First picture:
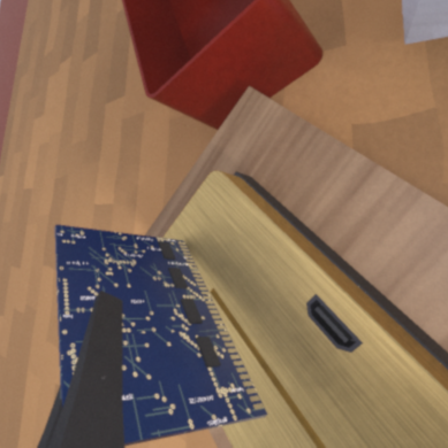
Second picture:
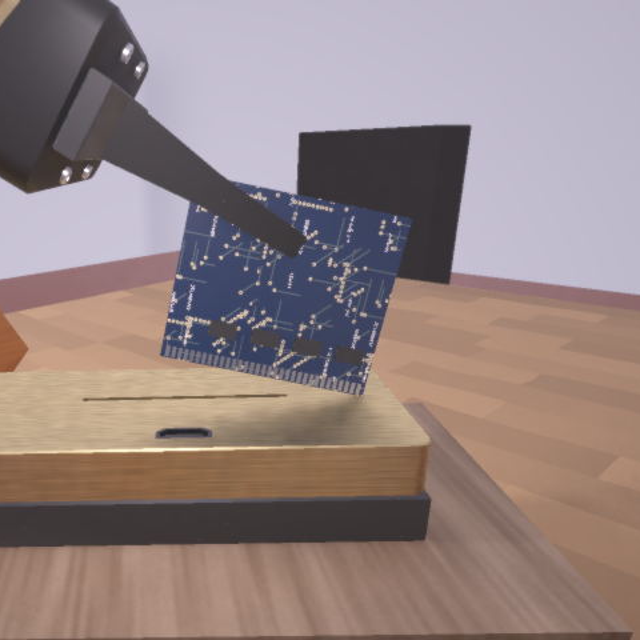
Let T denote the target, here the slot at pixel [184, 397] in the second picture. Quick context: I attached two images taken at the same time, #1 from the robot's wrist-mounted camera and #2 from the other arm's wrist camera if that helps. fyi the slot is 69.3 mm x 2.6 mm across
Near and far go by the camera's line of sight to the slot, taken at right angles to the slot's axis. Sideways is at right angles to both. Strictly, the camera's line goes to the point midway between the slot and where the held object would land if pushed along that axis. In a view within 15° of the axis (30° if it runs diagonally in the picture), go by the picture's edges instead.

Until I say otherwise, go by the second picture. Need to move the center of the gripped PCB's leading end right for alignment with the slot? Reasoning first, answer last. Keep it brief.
Leading end at [261, 376], slot at [184, 397]
Gap along the axis ≈ 7.7 mm
Pushed straight in, it lands at [260, 397]
Its miss has a component of 76.2 px right
Scale that way ≈ 2.98 px/mm
Offset = 76.2 / 2.98 = 25.6 mm
=> No

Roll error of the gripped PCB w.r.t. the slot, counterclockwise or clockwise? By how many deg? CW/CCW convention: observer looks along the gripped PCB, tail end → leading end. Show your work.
Across its leading end, its midline runs from [163, 356] to [357, 395]
Matched to the slot, that would run from [163, 356] to [357, 394]
So it's rolled about 1° clockwise
=> 1° clockwise

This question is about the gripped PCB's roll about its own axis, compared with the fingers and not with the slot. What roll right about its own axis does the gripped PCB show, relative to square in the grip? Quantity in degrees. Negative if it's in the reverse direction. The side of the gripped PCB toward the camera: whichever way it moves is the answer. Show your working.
Across its leading end, its midline runs from [163, 356] to [357, 395]
Square in the fingers, that would run from [163, 356] to [357, 394]
So it's rolled about 1° left
=> -1

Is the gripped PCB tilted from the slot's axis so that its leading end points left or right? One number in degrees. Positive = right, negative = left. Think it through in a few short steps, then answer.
Leading end at [261, 376]
50 mm back along its center line: [298, 221]
If it were straight, that would be at [264, 218]
The difference has a component of 35.6 px right
At about 3.31 px/mm, that's 35.6 / 3.31 = 10.8 mm
Its tail end leans asin(10.8 / 50) = 12° that way, so its leading end points left
=> -12

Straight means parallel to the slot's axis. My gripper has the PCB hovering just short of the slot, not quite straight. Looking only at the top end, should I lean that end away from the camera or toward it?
Toward the camera.

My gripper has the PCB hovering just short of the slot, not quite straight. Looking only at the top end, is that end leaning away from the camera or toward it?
Away from the camera.
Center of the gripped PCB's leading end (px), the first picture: [215, 308]
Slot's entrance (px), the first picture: [271, 376]
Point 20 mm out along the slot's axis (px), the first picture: [239, 392]
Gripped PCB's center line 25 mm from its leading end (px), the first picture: [156, 308]
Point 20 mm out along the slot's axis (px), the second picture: [183, 340]
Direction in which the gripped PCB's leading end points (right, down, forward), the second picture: [-0.20, 0.95, 0.24]
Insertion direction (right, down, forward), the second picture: [0.03, 0.93, 0.38]
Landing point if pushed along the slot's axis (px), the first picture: [227, 306]

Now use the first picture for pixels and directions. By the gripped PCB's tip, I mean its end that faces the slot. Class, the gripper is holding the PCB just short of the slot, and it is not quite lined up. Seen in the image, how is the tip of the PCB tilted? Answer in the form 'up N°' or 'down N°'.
down 9°

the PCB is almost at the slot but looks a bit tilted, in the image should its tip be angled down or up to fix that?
its tip should be angled up.

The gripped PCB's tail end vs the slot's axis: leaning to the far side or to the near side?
Far side
